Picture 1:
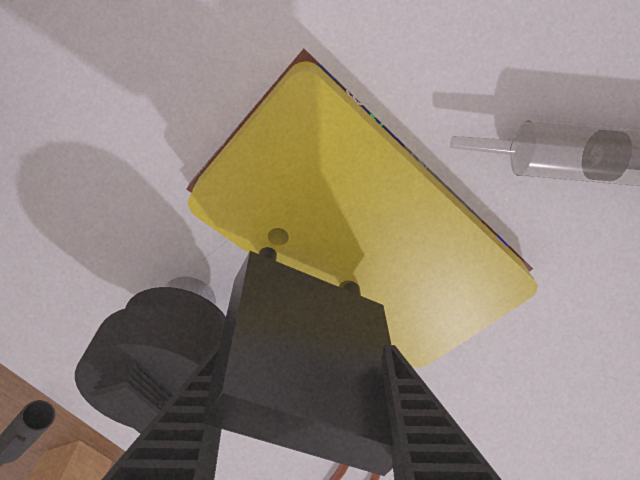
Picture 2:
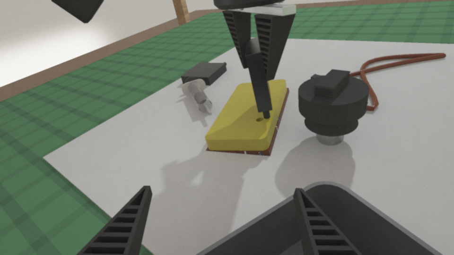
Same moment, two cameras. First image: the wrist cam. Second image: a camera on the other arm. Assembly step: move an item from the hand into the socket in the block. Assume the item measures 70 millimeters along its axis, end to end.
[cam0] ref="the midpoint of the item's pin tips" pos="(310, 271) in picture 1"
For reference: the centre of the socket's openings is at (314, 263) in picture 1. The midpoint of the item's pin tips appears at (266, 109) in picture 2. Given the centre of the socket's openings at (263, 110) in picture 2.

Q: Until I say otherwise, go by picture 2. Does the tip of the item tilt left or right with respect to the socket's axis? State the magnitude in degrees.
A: 0°
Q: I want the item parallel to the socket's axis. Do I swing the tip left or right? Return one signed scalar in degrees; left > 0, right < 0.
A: 0
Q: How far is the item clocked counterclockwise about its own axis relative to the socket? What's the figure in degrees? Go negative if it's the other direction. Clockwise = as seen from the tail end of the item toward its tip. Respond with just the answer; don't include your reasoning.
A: 15
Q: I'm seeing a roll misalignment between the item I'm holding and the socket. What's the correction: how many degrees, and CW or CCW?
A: 15° CW
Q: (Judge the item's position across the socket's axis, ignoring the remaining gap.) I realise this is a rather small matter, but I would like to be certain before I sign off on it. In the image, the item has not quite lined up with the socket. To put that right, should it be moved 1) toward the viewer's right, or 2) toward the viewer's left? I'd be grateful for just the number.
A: 2
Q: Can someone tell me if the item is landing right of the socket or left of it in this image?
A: It's landing right of it.
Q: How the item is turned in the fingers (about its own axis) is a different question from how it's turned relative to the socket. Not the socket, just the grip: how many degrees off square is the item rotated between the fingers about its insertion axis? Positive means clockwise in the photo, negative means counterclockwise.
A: 26°
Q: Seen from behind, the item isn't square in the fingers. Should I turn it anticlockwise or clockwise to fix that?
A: anticlockwise
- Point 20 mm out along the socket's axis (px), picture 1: (314, 297)
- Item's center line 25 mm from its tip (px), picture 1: (310, 316)
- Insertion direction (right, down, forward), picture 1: [0.00, -0.55, 0.84]
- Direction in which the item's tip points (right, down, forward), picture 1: [-0.01, -0.55, 0.83]
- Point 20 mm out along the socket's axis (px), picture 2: (259, 93)
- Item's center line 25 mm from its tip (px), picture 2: (262, 88)
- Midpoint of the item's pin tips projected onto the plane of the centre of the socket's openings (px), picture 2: (266, 109)
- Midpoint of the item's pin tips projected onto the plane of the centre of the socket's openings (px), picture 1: (310, 269)
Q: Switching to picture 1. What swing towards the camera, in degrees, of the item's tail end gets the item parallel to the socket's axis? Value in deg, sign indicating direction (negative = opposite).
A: 0
